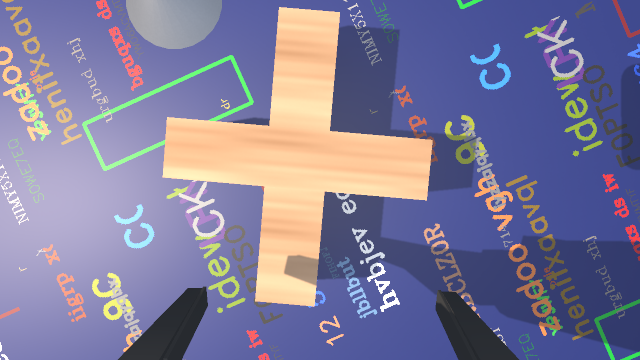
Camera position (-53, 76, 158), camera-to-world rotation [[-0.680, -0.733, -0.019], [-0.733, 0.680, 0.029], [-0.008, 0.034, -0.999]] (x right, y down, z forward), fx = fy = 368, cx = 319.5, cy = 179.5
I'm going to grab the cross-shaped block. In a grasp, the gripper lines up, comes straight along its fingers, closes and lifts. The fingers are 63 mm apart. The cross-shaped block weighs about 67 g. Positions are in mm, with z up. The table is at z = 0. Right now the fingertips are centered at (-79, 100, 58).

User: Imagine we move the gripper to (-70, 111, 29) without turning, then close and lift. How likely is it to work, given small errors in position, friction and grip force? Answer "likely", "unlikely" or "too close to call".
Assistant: too close to call
